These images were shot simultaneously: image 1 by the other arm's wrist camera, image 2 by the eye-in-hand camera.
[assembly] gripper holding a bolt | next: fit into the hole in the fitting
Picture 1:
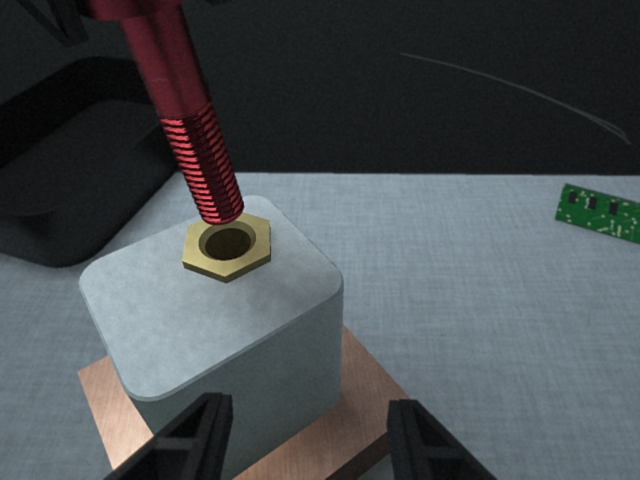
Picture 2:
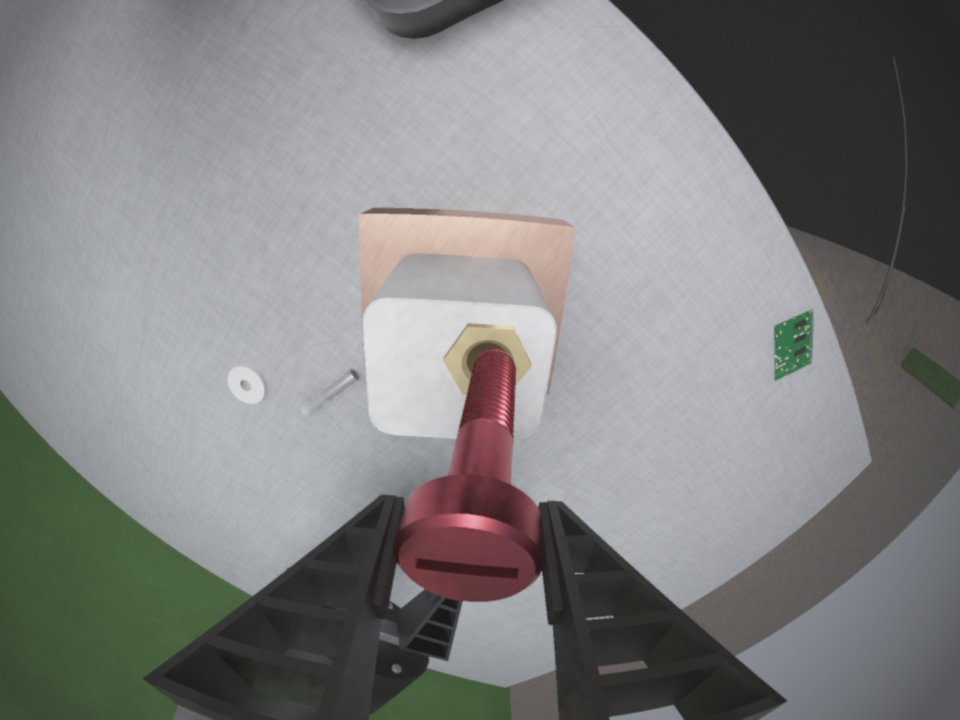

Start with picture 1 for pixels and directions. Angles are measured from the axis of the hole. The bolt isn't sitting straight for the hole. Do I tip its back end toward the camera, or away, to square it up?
Away

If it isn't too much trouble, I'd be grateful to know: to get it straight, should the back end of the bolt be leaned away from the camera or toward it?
Away

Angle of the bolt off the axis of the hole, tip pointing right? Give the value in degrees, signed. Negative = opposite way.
6

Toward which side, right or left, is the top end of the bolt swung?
left

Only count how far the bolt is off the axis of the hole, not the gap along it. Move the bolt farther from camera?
No
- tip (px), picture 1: (222, 210)
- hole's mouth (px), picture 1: (227, 239)
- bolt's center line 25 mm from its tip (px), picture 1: (201, 152)
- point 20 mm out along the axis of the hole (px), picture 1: (217, 196)
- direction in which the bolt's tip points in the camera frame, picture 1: [0.10, 0.66, 0.74]
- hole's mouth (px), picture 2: (487, 363)
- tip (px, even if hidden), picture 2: (494, 368)
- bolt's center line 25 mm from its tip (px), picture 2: (489, 406)
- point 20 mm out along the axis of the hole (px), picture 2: (489, 391)
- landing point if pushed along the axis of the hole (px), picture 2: (493, 355)
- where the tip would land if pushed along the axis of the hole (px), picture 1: (227, 231)
